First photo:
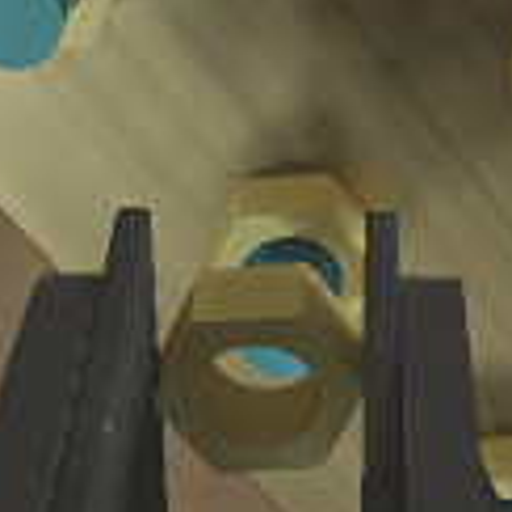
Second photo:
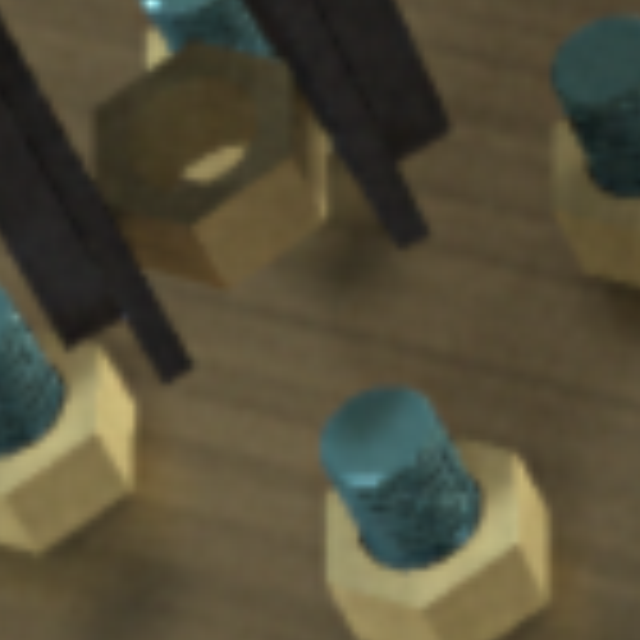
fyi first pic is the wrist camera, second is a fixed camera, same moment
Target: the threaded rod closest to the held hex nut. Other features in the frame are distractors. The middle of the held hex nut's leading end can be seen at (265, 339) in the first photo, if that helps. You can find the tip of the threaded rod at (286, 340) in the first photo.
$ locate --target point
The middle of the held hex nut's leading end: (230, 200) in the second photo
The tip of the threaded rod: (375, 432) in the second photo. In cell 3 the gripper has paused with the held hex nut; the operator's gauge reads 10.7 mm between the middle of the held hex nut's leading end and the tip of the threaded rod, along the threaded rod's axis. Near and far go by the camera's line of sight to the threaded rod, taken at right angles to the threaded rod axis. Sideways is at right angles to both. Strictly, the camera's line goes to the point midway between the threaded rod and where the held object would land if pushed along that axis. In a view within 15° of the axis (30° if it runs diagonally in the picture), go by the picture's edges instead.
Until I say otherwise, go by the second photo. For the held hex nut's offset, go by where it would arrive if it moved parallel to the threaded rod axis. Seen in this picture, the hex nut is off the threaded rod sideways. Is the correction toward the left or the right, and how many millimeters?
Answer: Toward the right, 0.8 mm

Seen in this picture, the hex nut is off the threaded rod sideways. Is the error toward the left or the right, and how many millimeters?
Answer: Toward the left, 0.8 mm

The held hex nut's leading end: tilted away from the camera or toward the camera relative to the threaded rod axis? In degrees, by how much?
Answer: Away, 2°

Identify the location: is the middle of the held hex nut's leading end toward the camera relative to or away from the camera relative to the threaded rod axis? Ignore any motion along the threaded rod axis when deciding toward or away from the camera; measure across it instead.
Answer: Away

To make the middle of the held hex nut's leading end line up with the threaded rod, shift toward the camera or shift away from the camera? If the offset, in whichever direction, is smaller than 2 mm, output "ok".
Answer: Toward
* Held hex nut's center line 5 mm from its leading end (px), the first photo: (258, 396)
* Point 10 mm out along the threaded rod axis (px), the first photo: (278, 440)
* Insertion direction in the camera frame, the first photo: [-0.05, -0.53, 0.85]
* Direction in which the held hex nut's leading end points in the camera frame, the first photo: [-0.02, -0.56, 0.83]
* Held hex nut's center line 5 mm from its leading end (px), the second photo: (192, 133)
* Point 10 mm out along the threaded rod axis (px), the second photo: (304, 298)
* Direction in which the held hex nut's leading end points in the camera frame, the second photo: [0.27, 0.49, 0.83]
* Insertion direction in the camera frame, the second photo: [0.27, 0.53, 0.81]
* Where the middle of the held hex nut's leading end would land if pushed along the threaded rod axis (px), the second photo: (308, 344)
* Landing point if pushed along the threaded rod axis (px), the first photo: (275, 236)
